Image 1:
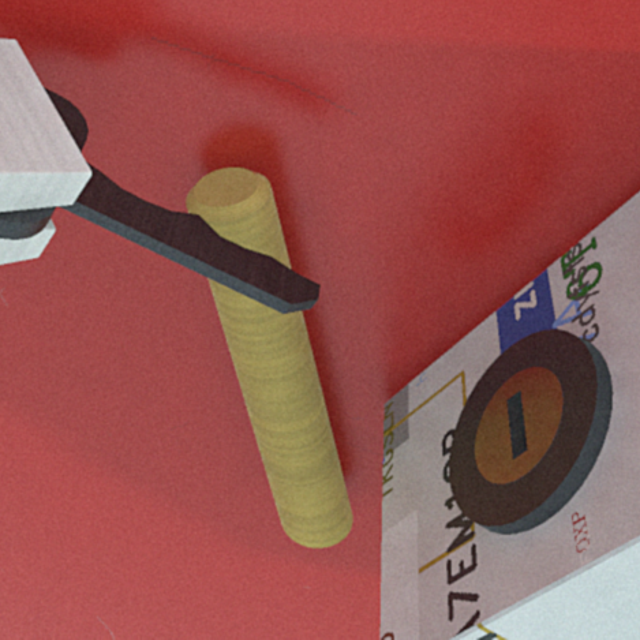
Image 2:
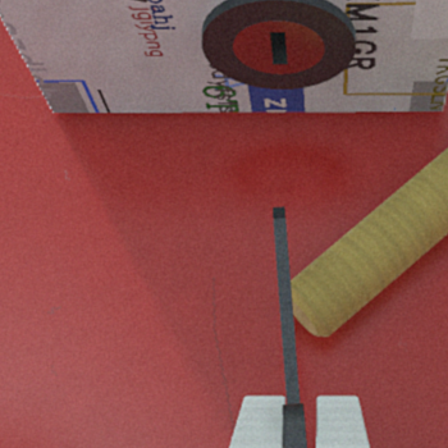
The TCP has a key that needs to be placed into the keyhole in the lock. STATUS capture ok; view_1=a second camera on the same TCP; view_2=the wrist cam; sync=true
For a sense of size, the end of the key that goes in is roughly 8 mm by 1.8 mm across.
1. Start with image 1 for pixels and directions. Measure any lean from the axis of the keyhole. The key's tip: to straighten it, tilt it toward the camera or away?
Away, by 4°.
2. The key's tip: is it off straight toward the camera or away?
Toward, by 4°.
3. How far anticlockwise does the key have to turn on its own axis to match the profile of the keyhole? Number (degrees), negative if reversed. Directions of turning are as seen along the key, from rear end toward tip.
0
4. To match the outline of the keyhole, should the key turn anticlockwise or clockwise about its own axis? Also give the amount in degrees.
0 degrees
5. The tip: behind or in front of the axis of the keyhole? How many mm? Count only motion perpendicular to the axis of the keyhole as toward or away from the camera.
Behind, 2.5 mm
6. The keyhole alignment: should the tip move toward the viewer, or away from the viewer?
Toward
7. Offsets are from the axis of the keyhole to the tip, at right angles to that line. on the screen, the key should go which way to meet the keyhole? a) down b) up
a
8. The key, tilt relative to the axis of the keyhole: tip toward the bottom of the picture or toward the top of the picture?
Up
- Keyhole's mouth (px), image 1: (517, 424)
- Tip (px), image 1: (315, 296)
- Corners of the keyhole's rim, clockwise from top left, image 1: (506, 400), (521, 390), (528, 450), (513, 460)
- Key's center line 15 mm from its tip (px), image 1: (194, 239)
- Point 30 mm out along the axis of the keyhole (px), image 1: (274, 294)
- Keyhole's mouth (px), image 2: (278, 48)
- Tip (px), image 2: (279, 209)
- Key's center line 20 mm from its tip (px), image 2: (288, 338)
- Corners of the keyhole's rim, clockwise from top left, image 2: (269, 31), (285, 31), (287, 64), (272, 64)
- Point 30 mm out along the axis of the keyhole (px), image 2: (276, 232)
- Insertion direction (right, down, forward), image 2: [0.00, -0.97, 0.23]
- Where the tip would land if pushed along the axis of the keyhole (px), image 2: (280, 60)
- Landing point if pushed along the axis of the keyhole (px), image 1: (514, 403)
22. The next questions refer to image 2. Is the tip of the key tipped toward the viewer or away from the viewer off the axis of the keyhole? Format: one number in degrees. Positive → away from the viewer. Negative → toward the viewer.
-1
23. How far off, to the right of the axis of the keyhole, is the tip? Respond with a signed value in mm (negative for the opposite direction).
0.3
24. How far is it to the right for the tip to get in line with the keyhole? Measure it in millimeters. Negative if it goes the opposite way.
-0.3
